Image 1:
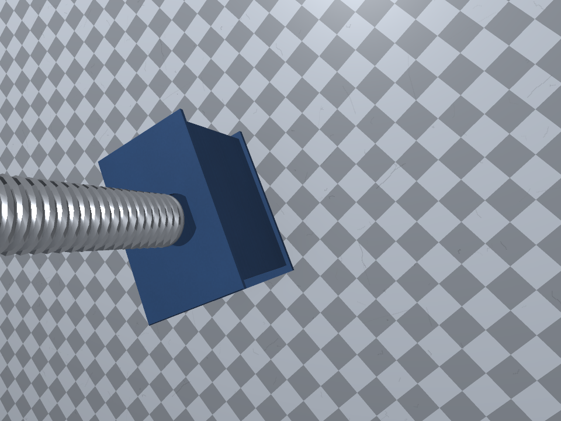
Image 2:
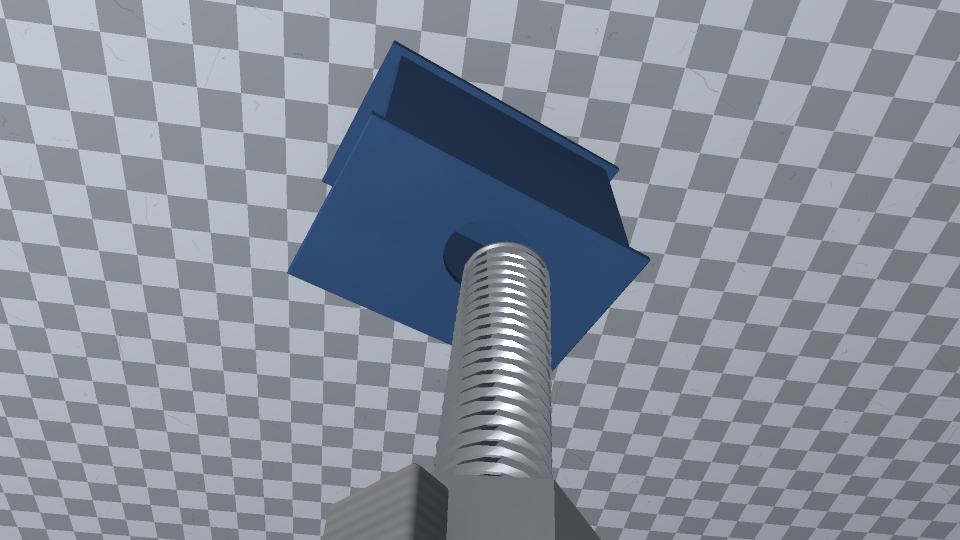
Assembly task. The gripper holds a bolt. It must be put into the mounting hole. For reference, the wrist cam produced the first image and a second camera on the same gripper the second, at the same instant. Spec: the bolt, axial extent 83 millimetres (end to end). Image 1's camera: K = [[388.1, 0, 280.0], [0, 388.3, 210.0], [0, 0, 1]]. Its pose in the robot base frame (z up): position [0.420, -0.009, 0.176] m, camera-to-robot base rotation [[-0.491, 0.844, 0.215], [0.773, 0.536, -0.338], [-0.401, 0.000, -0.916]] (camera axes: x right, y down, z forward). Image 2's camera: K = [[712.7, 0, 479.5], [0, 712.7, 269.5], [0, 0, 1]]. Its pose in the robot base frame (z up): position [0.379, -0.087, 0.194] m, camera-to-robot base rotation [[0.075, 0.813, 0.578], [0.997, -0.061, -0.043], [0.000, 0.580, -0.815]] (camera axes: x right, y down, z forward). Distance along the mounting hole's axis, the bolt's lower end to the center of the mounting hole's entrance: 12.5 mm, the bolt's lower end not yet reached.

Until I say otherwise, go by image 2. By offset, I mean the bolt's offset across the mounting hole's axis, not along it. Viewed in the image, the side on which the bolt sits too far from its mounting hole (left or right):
Right
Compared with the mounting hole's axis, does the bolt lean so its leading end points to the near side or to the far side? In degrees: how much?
1 degree to the far side
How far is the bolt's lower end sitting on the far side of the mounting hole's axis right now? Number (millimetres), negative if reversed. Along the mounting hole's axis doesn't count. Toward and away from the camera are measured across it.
-3.1
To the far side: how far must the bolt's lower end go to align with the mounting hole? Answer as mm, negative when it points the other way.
3.1
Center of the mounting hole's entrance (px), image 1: (175, 220)
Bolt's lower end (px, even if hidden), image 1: (164, 220)
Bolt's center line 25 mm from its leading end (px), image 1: (107, 218)
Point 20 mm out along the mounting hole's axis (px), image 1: (138, 221)
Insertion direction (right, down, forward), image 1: [0.40, 0.00, 0.92]
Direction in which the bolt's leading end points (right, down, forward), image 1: [0.45, 0.05, 0.89]
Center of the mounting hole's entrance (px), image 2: (486, 256)
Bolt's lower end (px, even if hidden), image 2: (506, 276)
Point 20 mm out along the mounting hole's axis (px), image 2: (487, 307)
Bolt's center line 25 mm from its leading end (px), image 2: (501, 348)
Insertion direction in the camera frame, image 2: [0.00, -0.58, 0.81]
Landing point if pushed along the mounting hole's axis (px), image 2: (504, 245)
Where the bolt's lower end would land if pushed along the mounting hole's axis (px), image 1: (186, 220)
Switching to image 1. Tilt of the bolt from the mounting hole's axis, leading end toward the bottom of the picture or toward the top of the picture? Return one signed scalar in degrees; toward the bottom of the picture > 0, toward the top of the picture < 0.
3
